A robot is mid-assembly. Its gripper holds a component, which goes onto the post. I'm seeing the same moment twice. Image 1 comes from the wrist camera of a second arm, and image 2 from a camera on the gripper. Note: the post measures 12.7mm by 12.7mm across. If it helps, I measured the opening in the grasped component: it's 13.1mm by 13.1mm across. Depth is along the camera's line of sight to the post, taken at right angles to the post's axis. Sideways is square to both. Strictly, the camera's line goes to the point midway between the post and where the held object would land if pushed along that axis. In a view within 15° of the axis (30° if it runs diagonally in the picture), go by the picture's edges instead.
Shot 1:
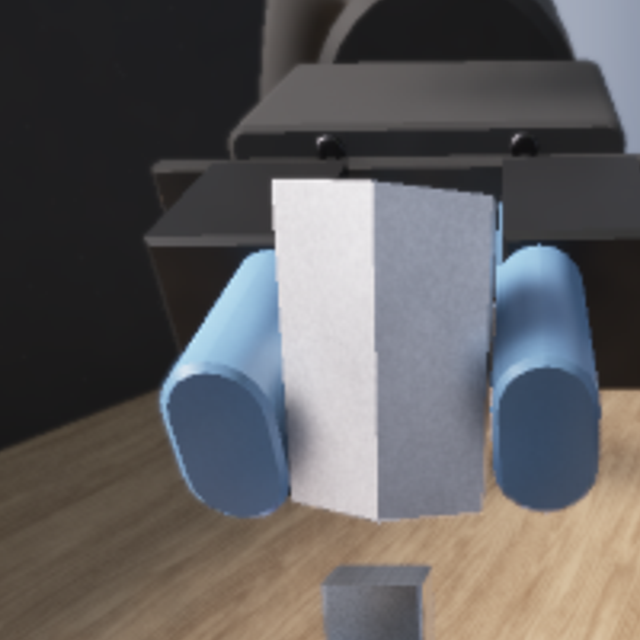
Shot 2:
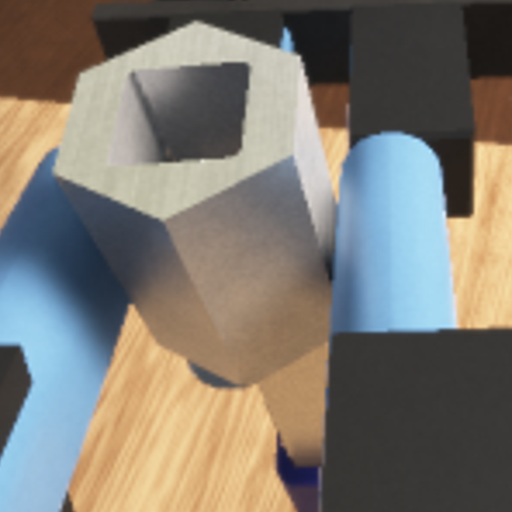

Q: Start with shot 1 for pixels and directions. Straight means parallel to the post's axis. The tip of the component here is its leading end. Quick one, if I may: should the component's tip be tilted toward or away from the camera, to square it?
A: Toward
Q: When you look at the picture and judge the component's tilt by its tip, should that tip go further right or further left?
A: The tip should go further right.
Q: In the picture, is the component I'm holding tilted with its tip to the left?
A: Yes
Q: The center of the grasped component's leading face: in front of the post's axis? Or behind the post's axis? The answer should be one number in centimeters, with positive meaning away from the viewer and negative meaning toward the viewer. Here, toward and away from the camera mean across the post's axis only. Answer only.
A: 0.34
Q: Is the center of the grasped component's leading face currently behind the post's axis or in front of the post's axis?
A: behind
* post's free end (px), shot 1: (378, 574)
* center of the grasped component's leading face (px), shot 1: (394, 496)
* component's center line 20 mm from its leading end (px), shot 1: (392, 329)
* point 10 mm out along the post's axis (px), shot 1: (373, 496)
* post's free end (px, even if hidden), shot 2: (283, 299)
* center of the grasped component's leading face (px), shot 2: (255, 293)
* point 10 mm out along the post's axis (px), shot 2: (272, 265)
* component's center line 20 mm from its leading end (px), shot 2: (216, 198)
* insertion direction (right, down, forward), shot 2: [0.02, 0.55, 0.84]
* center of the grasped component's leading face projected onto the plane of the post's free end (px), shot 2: (267, 324)
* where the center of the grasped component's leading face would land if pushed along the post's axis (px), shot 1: (398, 568)
